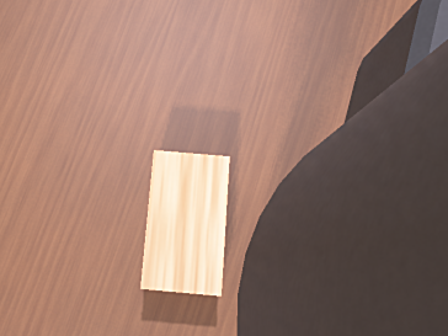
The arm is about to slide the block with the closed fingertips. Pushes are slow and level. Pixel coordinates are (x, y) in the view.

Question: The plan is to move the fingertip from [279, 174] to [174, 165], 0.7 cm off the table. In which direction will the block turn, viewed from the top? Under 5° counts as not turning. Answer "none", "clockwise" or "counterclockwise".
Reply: counterclockwise
